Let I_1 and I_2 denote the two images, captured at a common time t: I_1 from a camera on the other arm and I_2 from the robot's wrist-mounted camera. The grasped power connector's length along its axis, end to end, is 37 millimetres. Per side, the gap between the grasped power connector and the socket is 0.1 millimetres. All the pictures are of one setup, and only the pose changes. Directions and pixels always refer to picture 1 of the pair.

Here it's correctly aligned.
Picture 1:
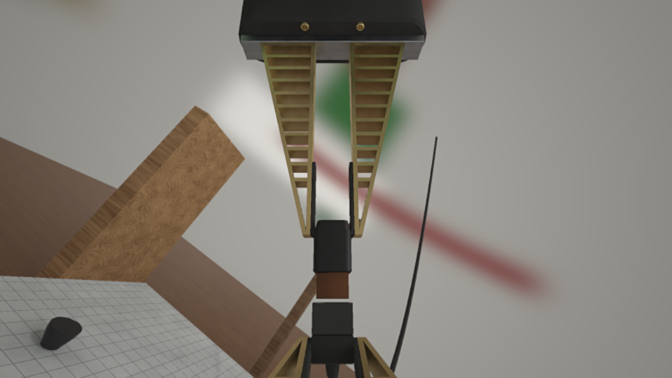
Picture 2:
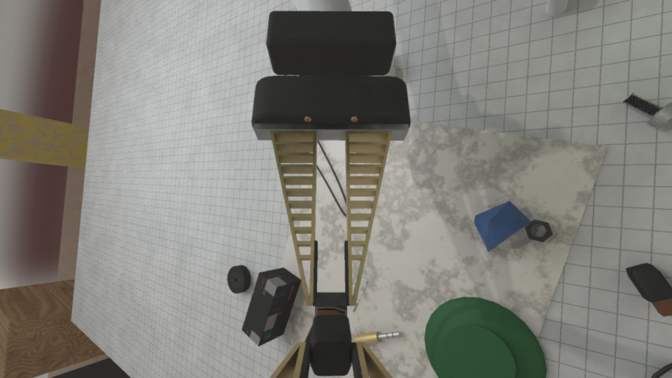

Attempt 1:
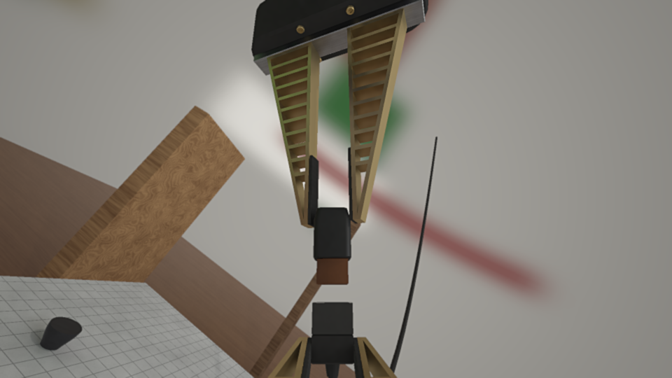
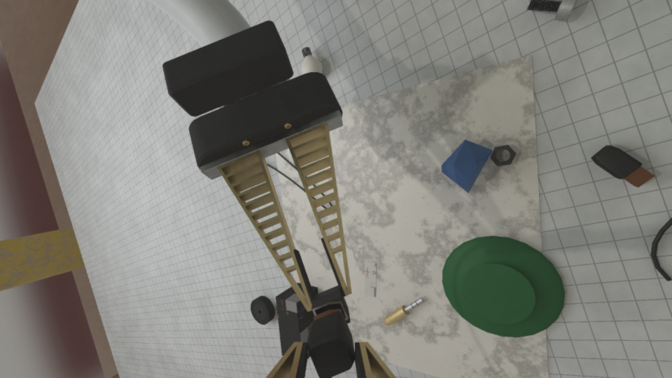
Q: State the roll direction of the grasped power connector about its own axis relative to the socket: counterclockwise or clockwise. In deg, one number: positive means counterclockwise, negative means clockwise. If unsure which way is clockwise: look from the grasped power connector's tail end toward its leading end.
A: 0

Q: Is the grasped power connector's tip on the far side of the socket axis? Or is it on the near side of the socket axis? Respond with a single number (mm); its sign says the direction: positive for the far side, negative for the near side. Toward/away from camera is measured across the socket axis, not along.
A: 0

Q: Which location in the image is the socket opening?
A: [332, 302]

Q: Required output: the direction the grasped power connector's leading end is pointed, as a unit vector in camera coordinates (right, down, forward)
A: [0.00, 0.94, -0.33]

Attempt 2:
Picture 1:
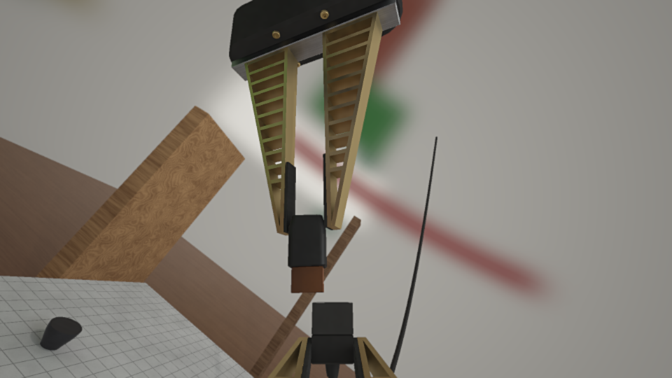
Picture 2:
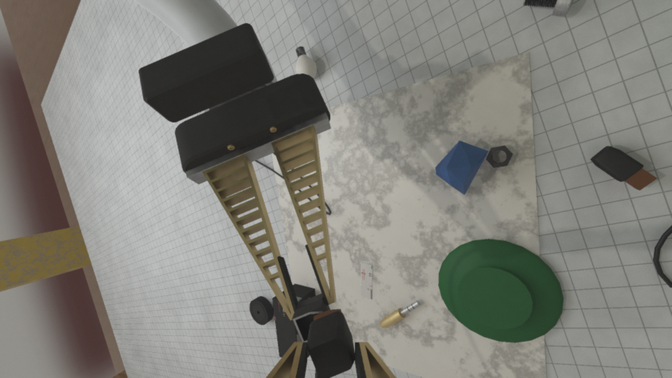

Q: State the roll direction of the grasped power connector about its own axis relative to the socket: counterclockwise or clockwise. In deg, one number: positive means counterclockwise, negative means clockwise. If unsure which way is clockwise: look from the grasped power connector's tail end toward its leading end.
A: -1

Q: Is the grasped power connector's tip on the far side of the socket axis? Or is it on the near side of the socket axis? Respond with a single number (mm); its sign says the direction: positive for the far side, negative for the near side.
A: 1

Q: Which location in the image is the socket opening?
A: [332, 302]

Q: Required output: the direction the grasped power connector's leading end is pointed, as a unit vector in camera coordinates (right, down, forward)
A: [0.02, 0.94, -0.33]
